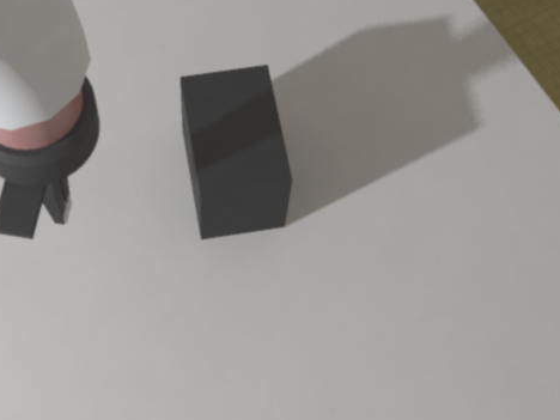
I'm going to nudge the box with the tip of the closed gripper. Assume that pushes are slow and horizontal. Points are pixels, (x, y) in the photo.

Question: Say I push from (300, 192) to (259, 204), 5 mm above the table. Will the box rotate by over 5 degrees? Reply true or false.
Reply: true
